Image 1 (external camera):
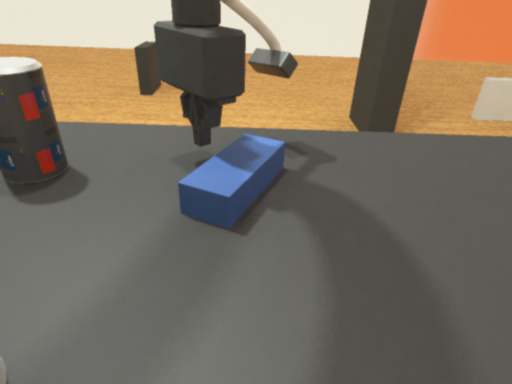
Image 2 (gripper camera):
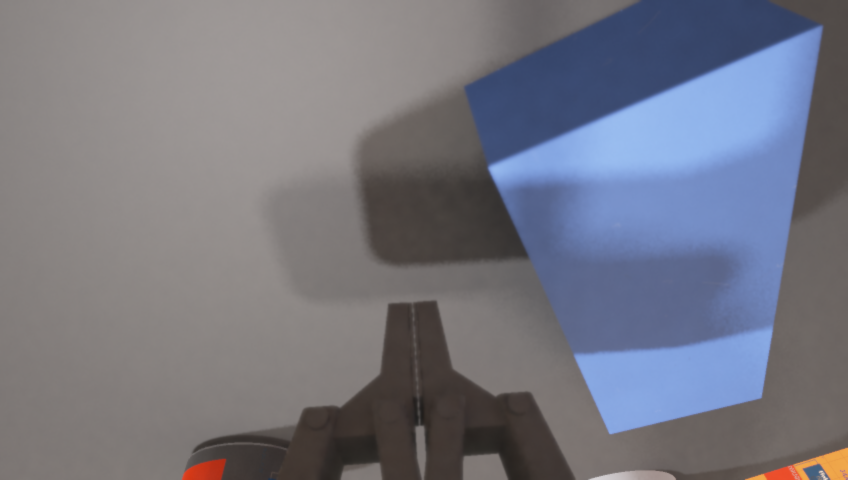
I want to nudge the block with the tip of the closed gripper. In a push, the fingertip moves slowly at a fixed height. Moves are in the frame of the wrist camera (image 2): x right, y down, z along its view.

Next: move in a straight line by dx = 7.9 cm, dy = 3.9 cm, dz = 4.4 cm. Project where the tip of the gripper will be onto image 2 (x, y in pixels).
[622, 401]

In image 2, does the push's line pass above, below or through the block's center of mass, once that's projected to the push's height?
Below it

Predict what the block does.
It slides, and turns counterclockwise by about 10° (seen from above).
